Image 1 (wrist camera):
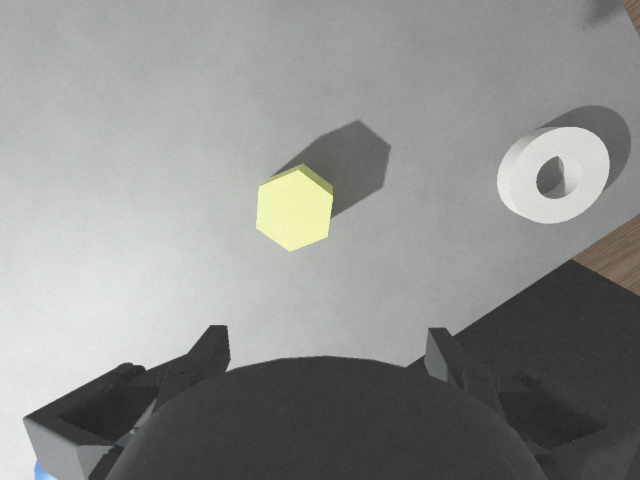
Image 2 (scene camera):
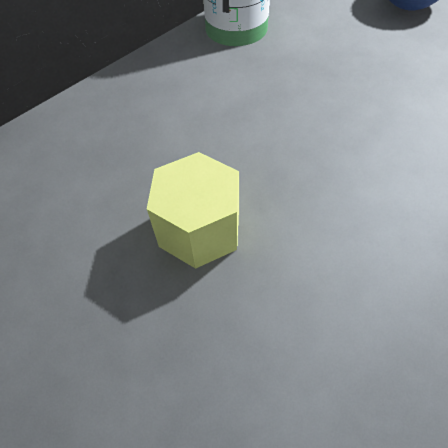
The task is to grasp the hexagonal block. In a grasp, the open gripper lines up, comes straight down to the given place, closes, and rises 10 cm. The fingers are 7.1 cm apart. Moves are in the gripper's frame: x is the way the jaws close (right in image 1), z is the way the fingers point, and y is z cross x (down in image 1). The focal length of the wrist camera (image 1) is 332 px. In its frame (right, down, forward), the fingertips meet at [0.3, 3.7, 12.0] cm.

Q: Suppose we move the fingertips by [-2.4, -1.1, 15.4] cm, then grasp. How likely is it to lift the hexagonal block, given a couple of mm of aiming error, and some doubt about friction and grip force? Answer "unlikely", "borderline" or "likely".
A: likely
